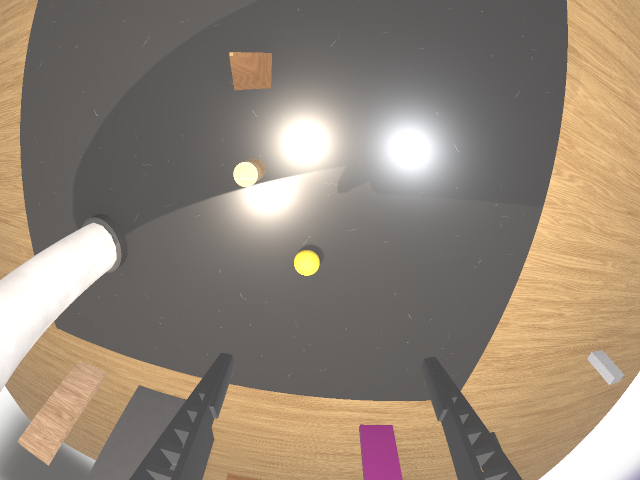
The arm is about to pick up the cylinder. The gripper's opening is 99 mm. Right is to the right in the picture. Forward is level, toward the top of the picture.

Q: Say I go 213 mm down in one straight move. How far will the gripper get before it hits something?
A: All the way
